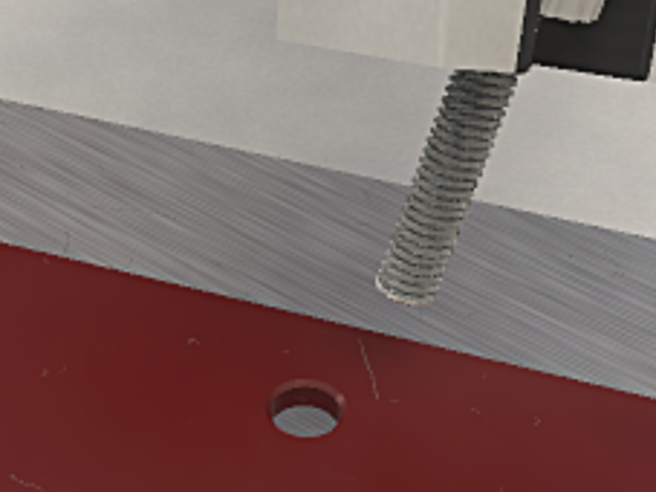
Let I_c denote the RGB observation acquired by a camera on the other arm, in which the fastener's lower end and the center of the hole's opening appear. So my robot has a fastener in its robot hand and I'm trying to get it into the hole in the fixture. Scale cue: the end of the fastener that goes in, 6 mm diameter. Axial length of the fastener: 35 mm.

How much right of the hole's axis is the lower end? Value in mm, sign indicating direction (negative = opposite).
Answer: +8.5

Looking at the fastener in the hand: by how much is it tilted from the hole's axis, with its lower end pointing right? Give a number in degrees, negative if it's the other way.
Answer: -14

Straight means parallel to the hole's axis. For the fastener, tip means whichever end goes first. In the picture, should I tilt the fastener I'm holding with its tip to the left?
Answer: No

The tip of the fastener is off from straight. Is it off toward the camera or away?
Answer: toward

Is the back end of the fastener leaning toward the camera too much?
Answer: No

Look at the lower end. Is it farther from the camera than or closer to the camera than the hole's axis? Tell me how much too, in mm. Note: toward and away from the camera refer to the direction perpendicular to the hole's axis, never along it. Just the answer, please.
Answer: 5.4 mm farther

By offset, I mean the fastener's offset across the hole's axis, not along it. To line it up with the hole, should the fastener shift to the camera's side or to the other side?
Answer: the camera's side

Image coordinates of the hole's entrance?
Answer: (305, 407)

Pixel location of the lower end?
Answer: (403, 292)

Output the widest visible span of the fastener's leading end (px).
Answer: 60

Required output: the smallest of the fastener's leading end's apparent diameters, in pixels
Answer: 23

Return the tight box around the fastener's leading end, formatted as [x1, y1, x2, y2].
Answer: [375, 277, 432, 307]

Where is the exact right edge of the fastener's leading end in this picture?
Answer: (432, 300)

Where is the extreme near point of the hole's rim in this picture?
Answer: (302, 432)

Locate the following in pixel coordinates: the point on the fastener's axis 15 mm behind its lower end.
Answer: (458, 147)

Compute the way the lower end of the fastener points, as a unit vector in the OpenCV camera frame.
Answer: [-0.28, 0.82, 0.49]

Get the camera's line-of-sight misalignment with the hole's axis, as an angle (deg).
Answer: 45

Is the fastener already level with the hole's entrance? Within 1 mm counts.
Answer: no

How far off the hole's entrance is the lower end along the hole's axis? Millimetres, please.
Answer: 11.3 mm

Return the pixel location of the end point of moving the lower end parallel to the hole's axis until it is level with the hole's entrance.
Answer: (393, 377)

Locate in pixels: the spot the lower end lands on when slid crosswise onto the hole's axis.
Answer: (310, 321)
